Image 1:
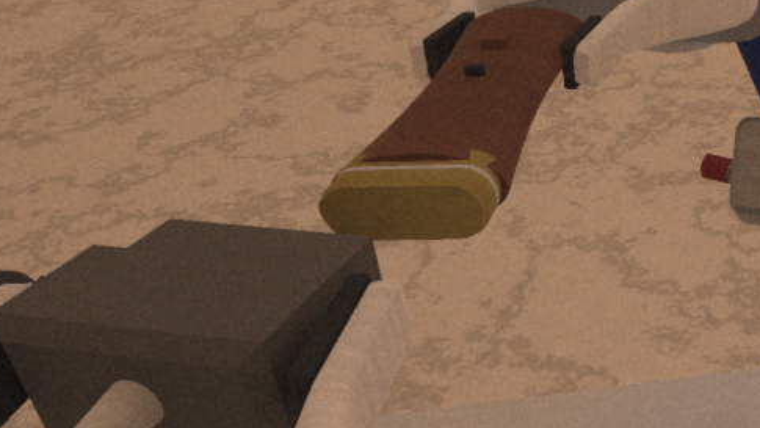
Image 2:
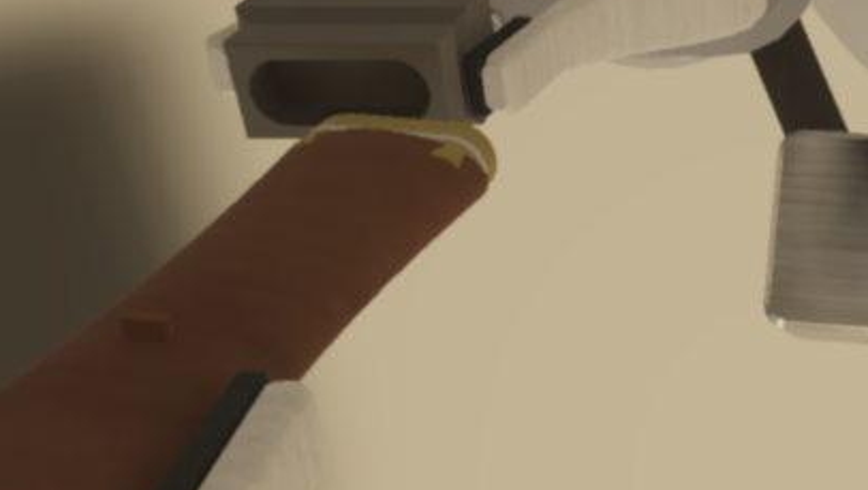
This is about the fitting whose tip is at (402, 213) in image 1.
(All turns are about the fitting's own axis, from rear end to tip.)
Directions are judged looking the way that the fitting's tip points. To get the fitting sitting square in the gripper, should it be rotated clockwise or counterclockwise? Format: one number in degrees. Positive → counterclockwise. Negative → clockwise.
1.2
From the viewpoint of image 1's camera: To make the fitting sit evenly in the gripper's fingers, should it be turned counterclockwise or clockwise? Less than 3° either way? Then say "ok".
ok
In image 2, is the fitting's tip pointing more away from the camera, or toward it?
Away
